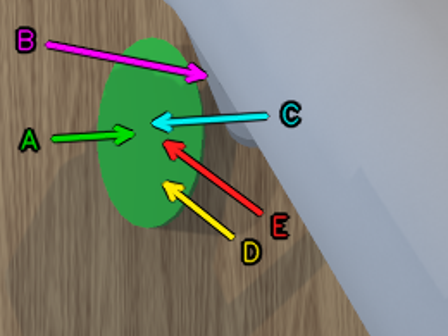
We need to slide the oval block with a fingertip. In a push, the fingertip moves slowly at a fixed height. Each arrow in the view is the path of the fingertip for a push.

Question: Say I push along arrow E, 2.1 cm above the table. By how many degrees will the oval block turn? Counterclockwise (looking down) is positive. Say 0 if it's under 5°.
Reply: 0

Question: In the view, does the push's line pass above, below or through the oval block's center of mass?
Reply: Through it

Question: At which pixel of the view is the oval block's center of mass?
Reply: [152, 133]

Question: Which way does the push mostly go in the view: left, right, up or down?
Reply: left

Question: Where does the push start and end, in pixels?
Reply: From [260, 212] to [166, 143]
